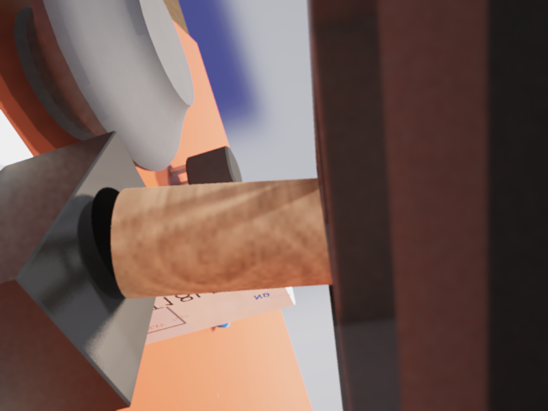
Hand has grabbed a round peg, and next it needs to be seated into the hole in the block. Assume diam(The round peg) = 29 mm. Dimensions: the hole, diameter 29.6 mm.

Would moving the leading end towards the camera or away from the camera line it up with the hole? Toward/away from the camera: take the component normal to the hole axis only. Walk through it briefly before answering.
Leading end at (130, 242), hole at (122, 236)
Gap along the axis ≈ 5.7 mm
Pushed straight in, it lands at (110, 248)
Its miss has a component of 14.9 px towards the camera
Scale that way ≈ 1.77 px/mm
Offset = 14.9 / 1.77 = 8.4 mm
=> Away

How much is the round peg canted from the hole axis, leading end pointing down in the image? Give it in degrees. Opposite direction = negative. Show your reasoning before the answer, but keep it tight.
Leading end at (130, 242)
50 mm back along its center line: (317, 231)
If it were straight, that would be at (312, 189)
The difference has a component of 42.6 px down in the image
At about 3.8 px/mm, that's 42.6 / 3.8 = 11.2 mm
Its rear end leans asin(11.2 / 50) = 13° that way, so its leading end points up in the image
=> -13

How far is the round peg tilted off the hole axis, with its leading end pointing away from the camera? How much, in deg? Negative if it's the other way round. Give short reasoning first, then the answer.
If it were straight, the round peg would be seen about 65° from end-on
It's seen about 73° from end-on
Its rear end leans 73 - 65 = 8° away from the camera, so its leading end points towards the camera
=> -8
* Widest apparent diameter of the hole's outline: 104 px
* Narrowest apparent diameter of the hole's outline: 49 px
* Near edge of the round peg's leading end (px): (111, 251)
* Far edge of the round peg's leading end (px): (144, 236)
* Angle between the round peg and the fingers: 94 deg
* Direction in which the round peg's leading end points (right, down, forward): [-1.00, 0.06, -0.06]
